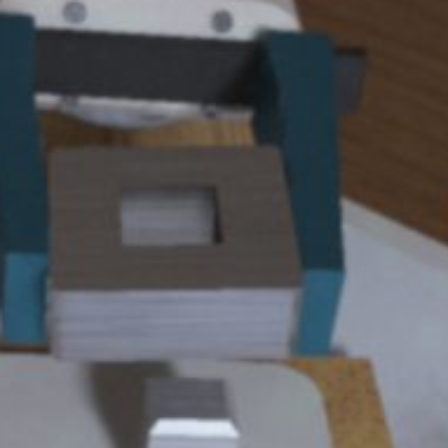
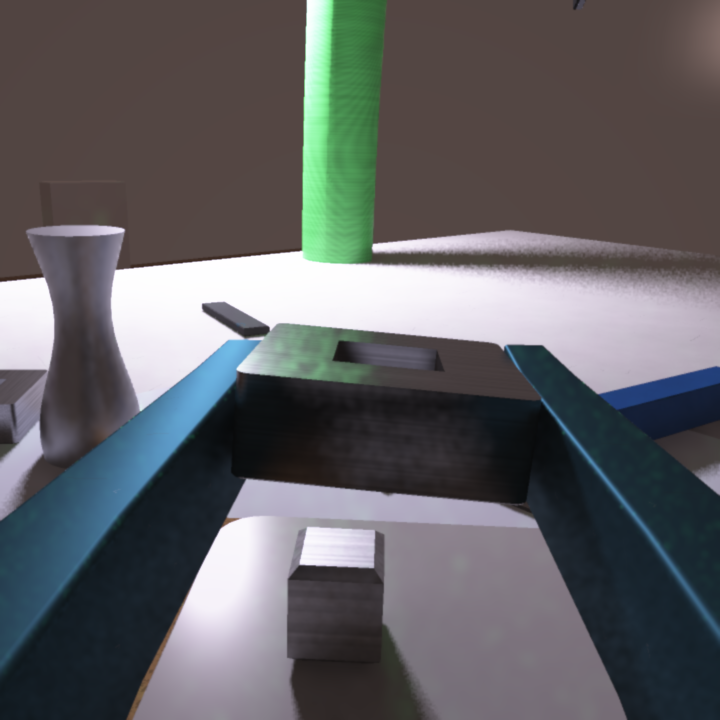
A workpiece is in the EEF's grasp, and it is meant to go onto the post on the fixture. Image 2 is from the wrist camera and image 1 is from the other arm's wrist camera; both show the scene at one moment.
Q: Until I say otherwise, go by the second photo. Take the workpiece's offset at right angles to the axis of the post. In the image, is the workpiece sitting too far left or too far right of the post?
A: Right

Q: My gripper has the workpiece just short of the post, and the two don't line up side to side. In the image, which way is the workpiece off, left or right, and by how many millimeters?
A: Right, 7 mm

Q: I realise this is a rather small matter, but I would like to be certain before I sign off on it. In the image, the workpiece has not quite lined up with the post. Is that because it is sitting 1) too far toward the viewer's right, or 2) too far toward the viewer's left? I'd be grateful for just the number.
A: 1

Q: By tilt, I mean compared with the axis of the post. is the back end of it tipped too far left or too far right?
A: right

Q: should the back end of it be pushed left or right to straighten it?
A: left

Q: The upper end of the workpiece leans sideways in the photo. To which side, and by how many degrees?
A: Right, 3°

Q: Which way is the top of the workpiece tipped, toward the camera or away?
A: away

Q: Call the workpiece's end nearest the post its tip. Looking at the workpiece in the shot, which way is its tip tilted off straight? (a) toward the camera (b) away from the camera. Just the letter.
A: a

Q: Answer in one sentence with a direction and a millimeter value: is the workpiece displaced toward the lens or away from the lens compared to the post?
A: It is displaced 5 mm toward the lens.
